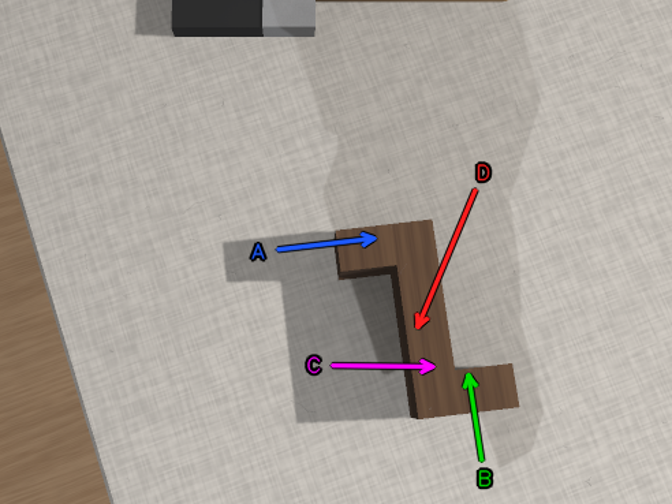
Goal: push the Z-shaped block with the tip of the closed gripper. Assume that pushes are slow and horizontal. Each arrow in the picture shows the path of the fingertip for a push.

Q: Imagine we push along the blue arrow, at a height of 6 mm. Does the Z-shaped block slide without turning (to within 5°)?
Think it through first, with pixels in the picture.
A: The push goes from [278, 249] to [373, 238].
In the picture, it goes mostly right.
The center of mass is at [421, 319].
The push's line passes above the center of mass.
Pushing right, above the center of mass, turns it clockwise.
Answer: No
